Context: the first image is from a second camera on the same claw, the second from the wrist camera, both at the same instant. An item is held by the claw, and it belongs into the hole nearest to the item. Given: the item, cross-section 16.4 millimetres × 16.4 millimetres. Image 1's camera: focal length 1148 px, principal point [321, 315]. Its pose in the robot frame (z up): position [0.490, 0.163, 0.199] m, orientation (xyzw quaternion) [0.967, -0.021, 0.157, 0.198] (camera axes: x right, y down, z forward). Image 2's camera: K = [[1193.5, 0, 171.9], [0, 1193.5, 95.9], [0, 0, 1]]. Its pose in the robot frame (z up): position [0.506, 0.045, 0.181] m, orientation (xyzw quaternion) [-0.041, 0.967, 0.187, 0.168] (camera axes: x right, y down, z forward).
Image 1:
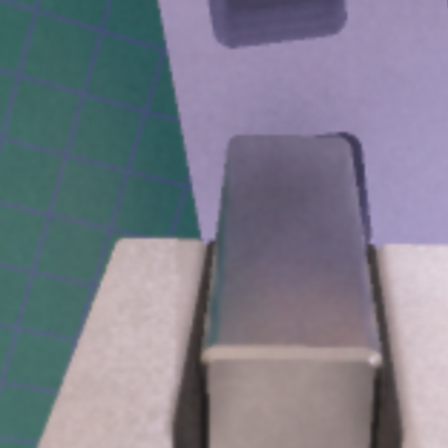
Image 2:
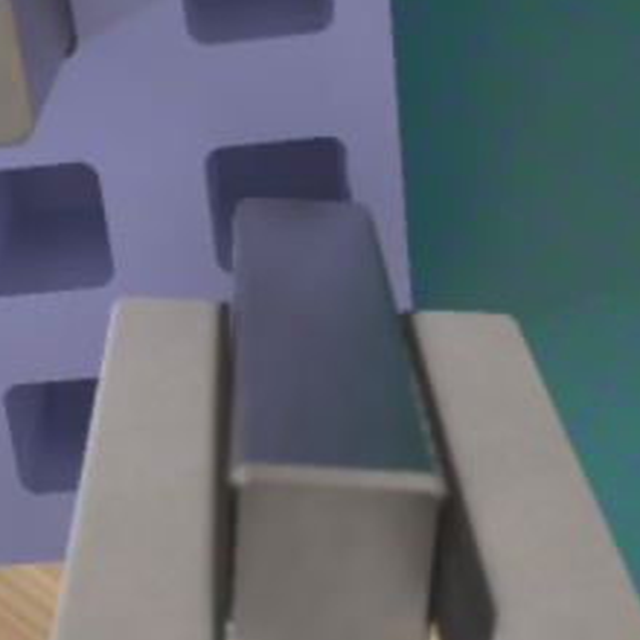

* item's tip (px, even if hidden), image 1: [288, 191]
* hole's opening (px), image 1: [304, 198]
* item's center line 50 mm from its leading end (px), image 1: [289, 388]
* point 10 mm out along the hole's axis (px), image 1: [304, 224]
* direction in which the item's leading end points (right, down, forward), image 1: [-0.03, -0.48, 0.88]
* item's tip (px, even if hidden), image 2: [300, 260]
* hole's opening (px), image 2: [280, 207]
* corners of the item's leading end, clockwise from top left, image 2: [242, 200], [365, 206], [356, 318], [236, 311]
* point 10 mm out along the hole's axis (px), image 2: [284, 242]
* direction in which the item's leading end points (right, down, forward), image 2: [0.06, -0.28, 0.96]
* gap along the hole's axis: 7.3 mm
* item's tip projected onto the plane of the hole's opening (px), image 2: [297, 233]
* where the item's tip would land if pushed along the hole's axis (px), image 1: [288, 173]
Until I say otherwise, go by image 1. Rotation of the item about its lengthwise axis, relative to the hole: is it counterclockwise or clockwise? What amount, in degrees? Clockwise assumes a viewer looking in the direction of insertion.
clockwise, 9 degrees
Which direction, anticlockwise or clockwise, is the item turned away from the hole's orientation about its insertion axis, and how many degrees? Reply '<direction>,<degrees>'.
clockwise,9
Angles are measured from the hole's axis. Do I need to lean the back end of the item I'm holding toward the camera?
Yes.
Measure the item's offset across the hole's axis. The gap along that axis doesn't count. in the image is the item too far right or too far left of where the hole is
too far left
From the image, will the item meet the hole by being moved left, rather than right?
No
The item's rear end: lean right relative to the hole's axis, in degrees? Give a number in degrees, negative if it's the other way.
+1
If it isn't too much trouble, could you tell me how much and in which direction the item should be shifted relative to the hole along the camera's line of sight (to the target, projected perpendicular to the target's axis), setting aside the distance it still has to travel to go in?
3.7 mm away from the camera
